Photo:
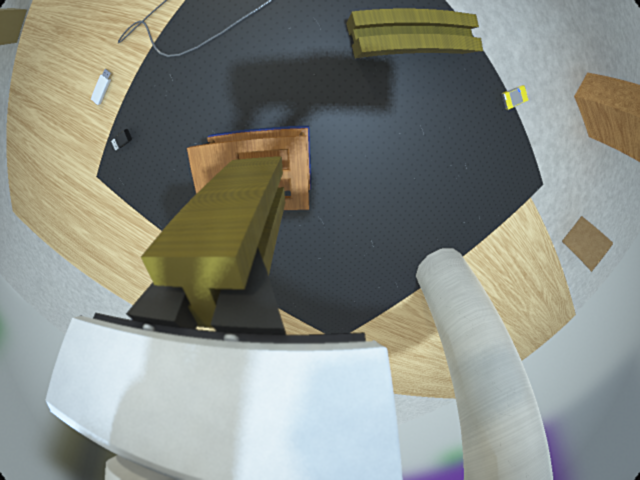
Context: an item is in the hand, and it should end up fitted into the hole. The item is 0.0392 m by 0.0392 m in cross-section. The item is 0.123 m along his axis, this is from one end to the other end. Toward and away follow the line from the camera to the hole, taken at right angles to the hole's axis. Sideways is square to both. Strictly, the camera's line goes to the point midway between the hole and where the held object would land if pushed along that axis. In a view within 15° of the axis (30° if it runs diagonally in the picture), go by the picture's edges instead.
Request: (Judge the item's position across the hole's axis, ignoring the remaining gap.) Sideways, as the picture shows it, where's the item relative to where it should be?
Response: Too far left
